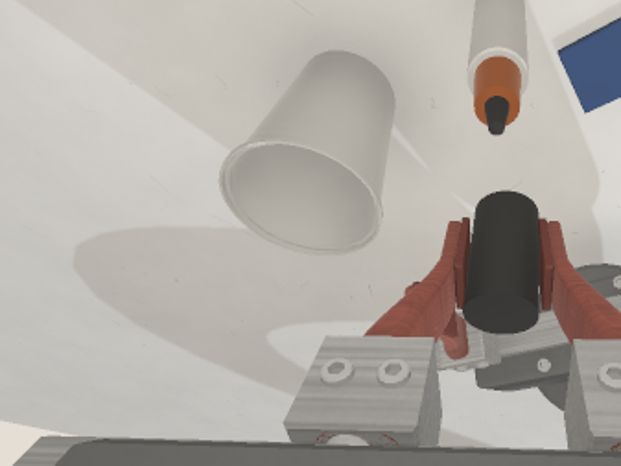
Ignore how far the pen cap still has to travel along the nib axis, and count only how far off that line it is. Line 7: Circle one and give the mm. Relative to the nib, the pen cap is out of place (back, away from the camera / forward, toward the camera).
Back, away from the camera, 19.6 mm

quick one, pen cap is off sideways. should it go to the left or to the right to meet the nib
to the left

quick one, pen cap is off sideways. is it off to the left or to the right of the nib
to the right

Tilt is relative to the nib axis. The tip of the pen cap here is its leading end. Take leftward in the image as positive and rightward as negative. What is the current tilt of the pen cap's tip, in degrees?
-2°

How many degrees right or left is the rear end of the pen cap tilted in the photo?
2° left.

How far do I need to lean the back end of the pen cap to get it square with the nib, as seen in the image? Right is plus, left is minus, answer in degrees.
2°
